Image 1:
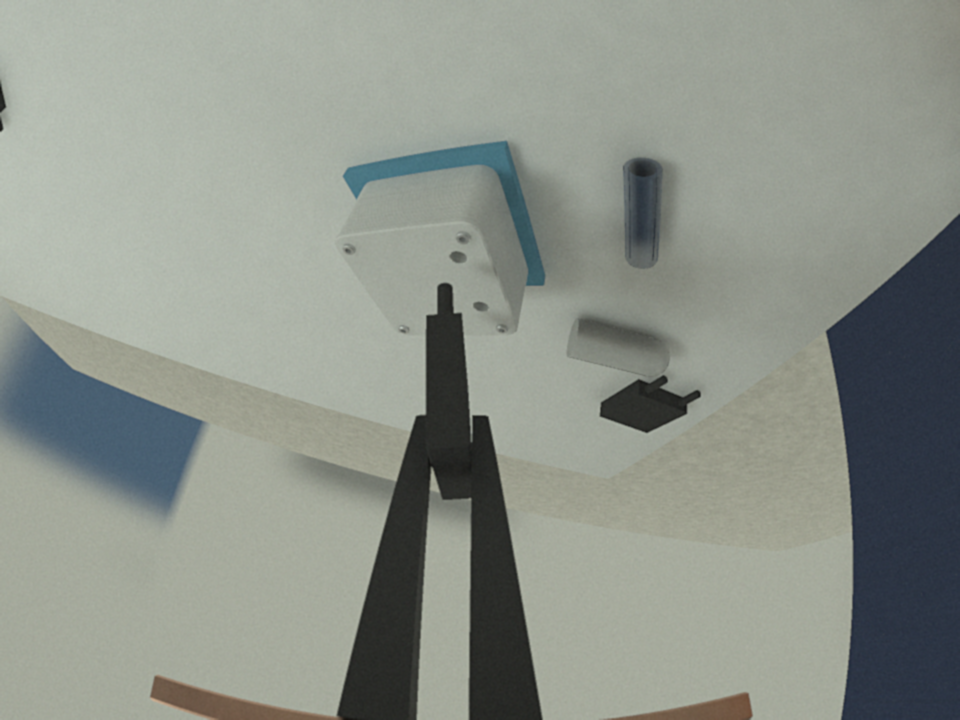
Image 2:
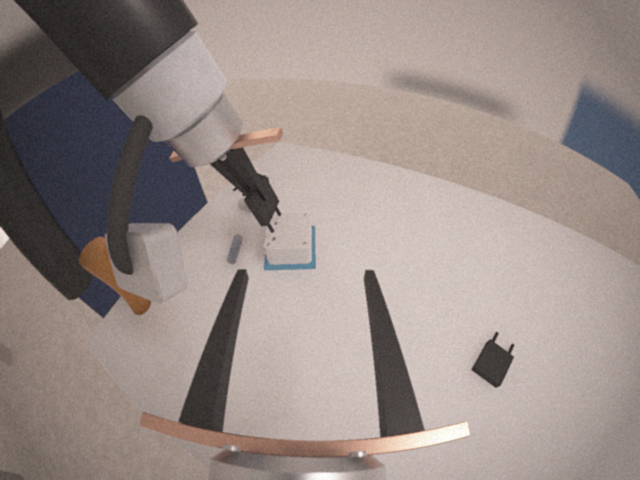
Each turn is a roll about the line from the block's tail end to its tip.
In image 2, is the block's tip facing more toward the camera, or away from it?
away
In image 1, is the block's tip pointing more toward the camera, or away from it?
away
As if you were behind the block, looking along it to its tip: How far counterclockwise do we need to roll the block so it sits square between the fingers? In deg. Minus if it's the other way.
-1
